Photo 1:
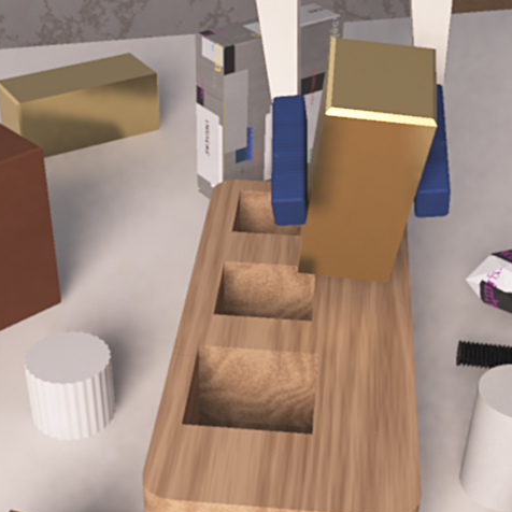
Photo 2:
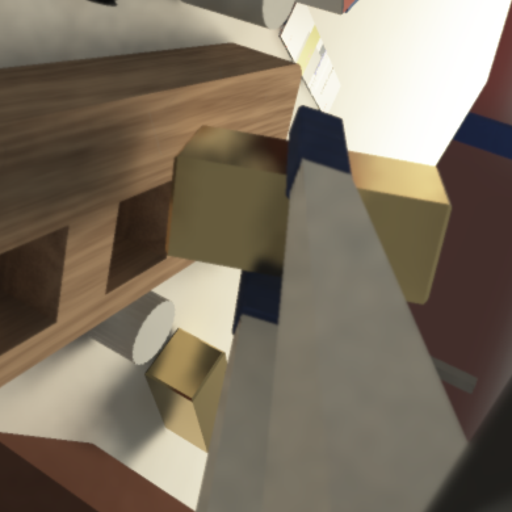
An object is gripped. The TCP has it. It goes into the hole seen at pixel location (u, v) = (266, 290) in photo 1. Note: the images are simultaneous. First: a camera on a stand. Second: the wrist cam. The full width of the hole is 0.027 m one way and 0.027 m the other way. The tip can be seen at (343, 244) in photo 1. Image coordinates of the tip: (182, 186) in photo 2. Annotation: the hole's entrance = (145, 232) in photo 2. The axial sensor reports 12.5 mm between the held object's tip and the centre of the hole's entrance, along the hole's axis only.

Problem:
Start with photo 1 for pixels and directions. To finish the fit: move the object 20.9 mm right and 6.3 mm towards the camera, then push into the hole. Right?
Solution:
No. That move goes the wrong way. Swing the object's back end 4.3 degrees left and 19.9 degrees away from the camera, pivoting on its tip. Move the object 20.9 mm left and 6.3 mm towards the camera. Then slide it straight in.
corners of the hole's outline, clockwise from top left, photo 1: (224, 261), (316, 267), (311, 321), (213, 314)
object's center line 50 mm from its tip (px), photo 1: (375, 112)
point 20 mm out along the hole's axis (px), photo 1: (268, 228)
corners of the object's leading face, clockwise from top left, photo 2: (198, 129), (189, 210), (165, 249), (174, 157)
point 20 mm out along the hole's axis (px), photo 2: (206, 262)
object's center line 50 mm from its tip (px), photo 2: (388, 223)
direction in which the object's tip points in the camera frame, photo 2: [-0.98, -0.17, 0.08]
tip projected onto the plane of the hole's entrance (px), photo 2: (141, 168)
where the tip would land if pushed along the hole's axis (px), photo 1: (340, 281)

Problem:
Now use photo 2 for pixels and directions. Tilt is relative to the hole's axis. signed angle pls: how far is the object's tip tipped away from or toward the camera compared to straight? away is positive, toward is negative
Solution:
-15.1°
